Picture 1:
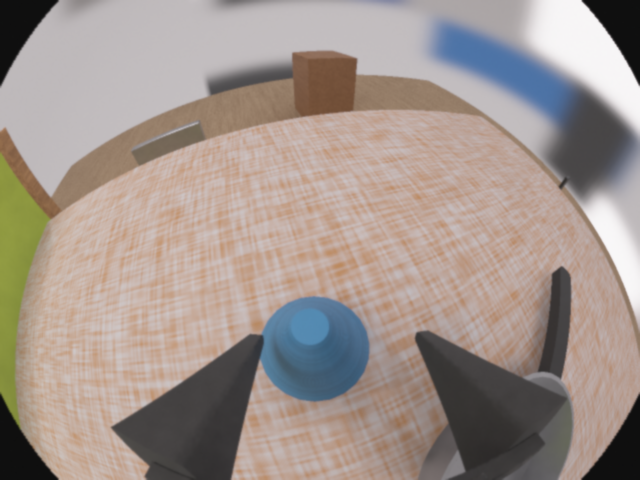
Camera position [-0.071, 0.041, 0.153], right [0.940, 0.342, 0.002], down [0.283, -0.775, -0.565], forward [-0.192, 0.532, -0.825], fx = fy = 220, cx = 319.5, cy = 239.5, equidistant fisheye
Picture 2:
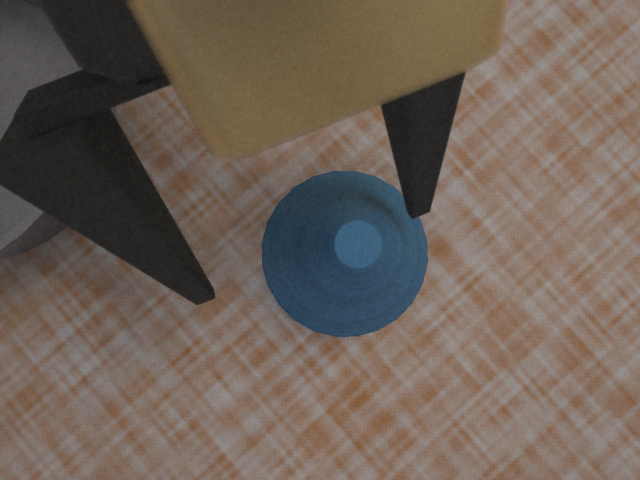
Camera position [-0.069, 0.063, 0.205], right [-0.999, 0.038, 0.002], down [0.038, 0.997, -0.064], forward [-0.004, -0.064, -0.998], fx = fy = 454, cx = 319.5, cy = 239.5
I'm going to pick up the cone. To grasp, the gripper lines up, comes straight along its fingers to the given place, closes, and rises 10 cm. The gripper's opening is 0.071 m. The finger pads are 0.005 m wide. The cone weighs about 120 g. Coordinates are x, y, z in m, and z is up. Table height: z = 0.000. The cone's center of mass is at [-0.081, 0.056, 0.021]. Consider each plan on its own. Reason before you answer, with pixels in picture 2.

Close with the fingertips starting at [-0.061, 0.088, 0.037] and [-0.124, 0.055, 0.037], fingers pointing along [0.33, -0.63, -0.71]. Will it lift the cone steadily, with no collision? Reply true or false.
Open fingertips: [300, 338] and [466, 241]
Their height above the table: 0.037 m
Way in: clear.
The fingers overlap it by 0.004 m from their tips.
They meet a corner or a slope.
That's too steep for friction to hold.
Answer: false

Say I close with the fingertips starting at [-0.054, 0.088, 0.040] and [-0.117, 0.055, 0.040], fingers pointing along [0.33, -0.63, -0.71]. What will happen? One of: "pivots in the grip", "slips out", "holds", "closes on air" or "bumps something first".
Open fingertips: [281, 340] and [450, 241]
Their height above the table: 0.040 m
Way in: clear.
The fingers overlap it by 0.005 m from their tips.
They meet a corner or a slope.
That's too steep for friction to hold.
Answer: slips out
